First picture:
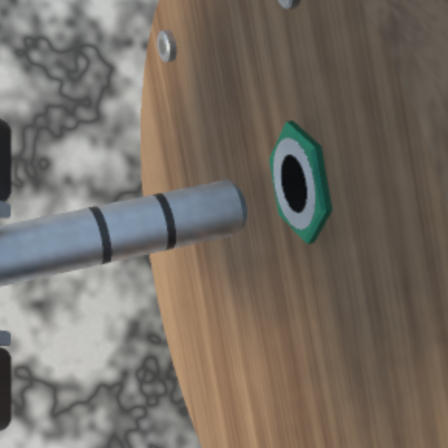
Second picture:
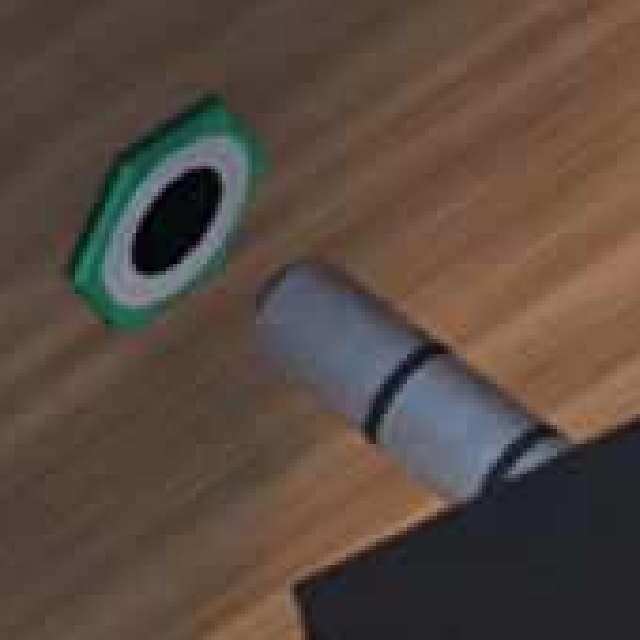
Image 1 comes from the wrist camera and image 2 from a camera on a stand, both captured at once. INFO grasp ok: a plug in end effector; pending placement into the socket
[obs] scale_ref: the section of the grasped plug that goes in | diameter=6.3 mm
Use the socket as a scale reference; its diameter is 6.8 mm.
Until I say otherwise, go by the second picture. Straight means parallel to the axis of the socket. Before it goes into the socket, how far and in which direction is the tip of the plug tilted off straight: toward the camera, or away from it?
3° toward the camera
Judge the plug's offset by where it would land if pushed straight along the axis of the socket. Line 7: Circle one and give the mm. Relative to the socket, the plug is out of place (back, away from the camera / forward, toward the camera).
Back, away from the camera, 2 mm
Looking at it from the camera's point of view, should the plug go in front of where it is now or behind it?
front
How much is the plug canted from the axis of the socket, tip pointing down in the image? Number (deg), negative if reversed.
0
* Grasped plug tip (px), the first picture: (239, 205)
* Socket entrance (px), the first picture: (294, 183)
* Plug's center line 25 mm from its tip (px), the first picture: (26, 250)
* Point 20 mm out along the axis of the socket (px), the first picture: (131, 213)
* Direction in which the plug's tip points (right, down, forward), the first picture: [0.90, -0.25, 0.37]
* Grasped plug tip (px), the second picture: (279, 297)
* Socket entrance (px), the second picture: (176, 221)
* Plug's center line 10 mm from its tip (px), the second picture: (420, 403)
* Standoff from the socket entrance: 6 mm
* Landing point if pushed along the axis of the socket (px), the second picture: (193, 232)
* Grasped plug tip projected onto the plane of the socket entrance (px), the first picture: (289, 196)
